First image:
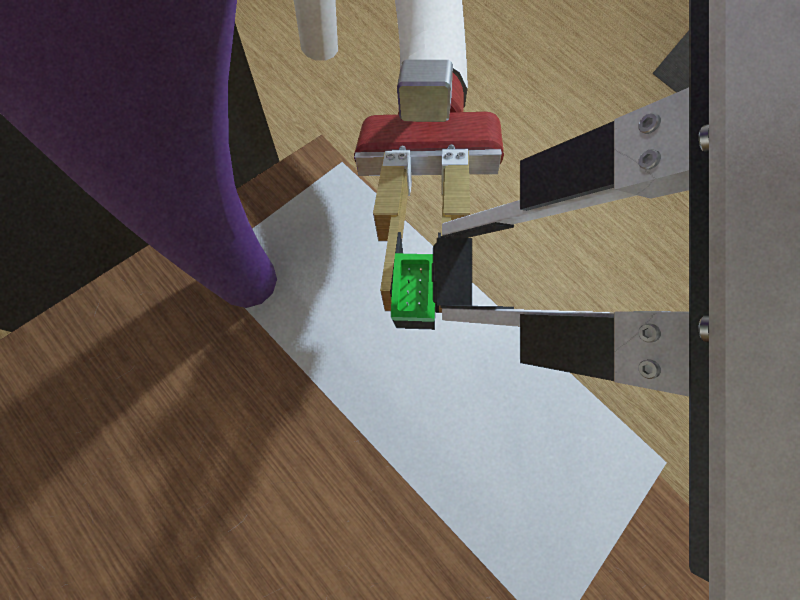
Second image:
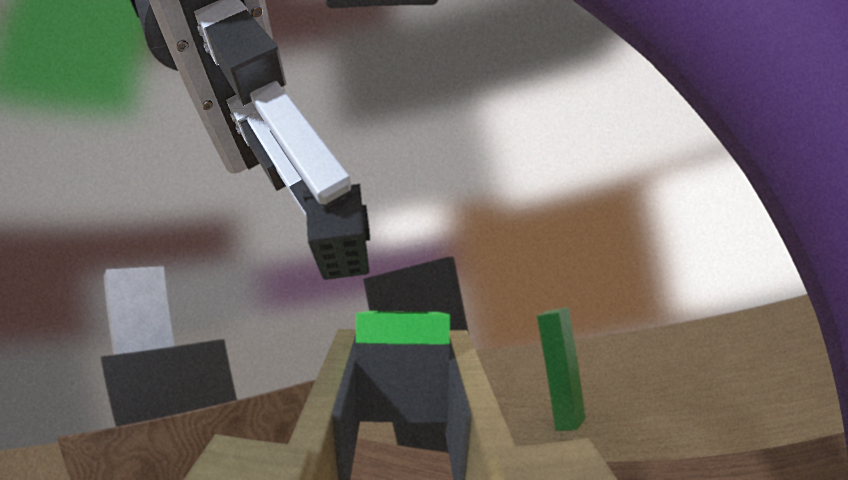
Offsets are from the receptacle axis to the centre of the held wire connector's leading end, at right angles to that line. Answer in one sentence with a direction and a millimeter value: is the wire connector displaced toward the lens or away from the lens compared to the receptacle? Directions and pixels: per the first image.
It is displaced 1.2 mm toward the lens.
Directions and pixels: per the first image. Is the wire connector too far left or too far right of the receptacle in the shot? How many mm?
Right, 16.8 mm
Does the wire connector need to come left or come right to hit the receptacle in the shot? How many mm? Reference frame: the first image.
Left, 16.8 mm
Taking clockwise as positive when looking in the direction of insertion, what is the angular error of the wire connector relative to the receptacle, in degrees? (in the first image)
-3°
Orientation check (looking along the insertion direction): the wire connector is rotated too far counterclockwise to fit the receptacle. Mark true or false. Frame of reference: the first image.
True
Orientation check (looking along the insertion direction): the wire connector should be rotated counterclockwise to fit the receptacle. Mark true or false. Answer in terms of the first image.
False
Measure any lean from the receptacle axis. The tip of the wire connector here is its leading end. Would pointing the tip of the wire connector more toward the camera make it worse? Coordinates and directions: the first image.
No
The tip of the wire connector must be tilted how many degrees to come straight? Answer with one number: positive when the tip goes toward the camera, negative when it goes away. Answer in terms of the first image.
+18°
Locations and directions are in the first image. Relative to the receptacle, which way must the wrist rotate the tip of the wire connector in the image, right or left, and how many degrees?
Right, 8 degrees
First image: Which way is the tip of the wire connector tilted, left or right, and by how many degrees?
Left, 8 degrees
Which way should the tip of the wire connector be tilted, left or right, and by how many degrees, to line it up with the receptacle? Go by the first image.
Right, 8 degrees
